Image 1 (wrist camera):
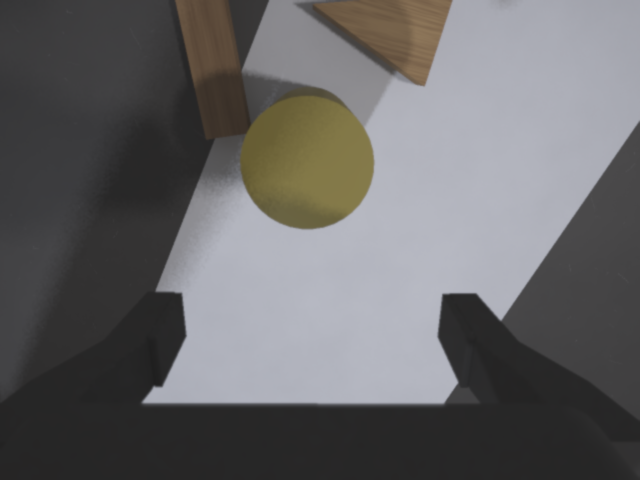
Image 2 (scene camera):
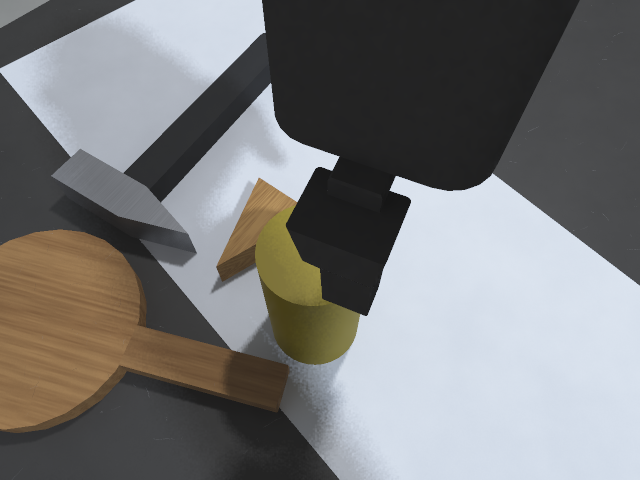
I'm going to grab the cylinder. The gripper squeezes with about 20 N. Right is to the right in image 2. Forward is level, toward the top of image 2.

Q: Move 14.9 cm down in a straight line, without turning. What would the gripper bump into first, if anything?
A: The cylinder
